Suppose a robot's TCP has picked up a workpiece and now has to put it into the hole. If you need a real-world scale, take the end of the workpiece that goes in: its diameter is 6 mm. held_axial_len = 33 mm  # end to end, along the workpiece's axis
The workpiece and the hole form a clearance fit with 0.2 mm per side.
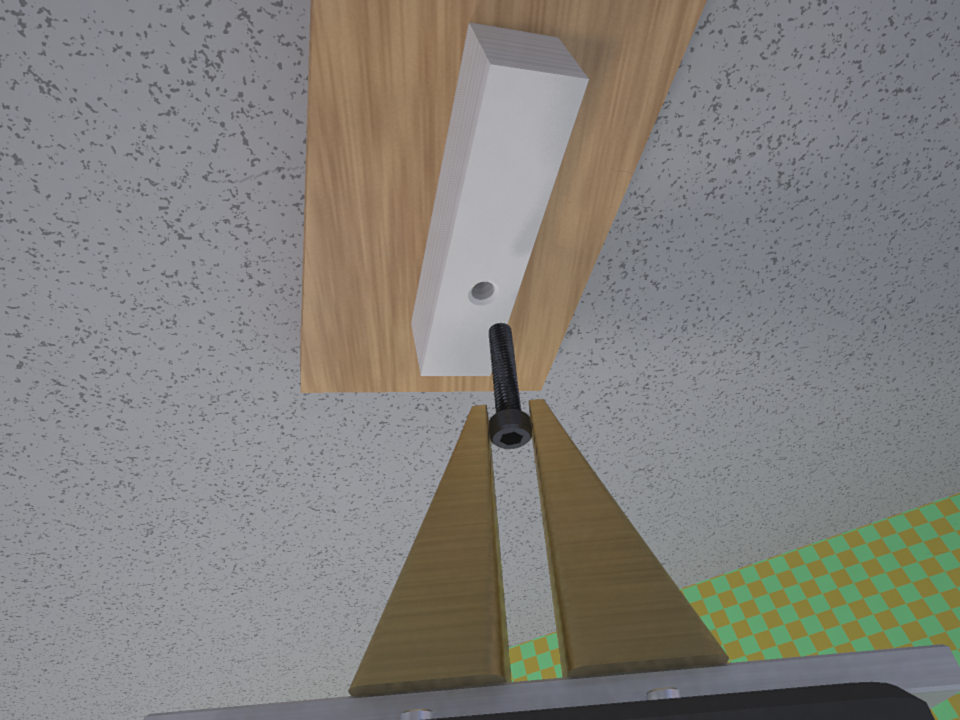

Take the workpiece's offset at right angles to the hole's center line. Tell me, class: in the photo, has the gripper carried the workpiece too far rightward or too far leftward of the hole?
It has carried it too far rightward.
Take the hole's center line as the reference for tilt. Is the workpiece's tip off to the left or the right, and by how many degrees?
The right, 8.3°
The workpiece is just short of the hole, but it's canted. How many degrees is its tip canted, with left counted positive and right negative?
-8.3°
